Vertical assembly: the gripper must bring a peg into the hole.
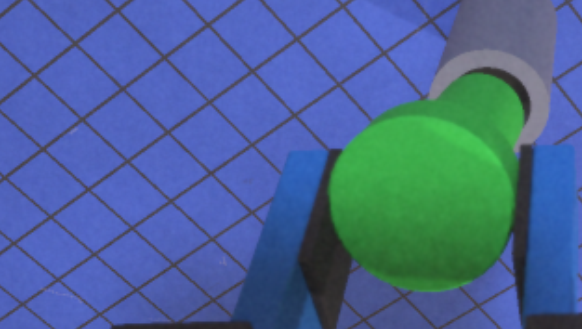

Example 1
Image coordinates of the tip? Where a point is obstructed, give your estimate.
(482, 113)

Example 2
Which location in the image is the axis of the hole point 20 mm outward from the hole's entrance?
(478, 153)

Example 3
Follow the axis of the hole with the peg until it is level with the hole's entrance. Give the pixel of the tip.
(487, 88)

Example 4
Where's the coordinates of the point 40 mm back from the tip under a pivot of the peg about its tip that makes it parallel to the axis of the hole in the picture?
(454, 230)

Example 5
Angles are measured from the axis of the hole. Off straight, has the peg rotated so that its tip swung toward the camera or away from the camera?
Away from the camera

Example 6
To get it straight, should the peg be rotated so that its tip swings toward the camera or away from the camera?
Toward the camera

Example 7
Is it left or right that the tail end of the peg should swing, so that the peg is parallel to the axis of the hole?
Right

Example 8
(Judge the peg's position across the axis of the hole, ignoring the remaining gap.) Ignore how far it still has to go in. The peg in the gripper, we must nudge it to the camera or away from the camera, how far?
Away from the camera, 3.6 mm.

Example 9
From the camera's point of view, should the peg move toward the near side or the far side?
Toward the far side.
